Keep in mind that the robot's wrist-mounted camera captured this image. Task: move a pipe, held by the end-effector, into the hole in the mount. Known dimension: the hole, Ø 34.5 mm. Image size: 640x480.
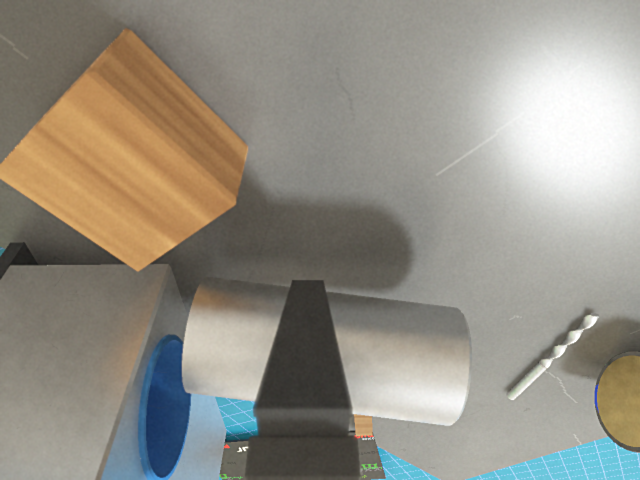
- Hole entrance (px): (171, 406)
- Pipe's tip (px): (199, 333)
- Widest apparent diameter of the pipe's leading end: 117 px
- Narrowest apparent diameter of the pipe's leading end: 25 px
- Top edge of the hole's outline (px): (175, 340)
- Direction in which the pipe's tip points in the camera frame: [-0.99, -0.12, 0.01]
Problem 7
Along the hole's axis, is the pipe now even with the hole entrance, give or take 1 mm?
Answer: No
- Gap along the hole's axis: 7.6 mm
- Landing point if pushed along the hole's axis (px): (171, 333)
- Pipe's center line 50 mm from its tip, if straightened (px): (387, 332)
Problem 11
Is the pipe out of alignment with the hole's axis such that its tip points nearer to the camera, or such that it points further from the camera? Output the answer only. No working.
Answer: Nearer
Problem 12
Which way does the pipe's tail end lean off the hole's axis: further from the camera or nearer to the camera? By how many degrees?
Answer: Further, 3.8 degrees
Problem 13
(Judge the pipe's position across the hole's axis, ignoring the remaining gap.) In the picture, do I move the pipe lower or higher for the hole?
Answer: Move it lower in the picture.
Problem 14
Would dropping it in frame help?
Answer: Yes
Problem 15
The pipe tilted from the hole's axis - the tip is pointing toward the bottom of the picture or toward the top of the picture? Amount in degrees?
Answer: Up, 6.9 degrees
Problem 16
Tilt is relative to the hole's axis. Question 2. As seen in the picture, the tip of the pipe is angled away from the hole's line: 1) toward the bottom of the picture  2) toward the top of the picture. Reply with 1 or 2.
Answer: 2
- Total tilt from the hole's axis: 7.9 degrees
